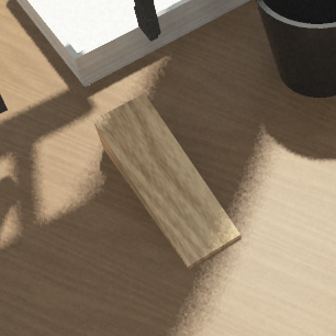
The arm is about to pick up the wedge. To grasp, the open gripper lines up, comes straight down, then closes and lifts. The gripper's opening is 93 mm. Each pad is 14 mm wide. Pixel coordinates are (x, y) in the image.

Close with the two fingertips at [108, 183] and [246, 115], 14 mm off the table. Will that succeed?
Yes
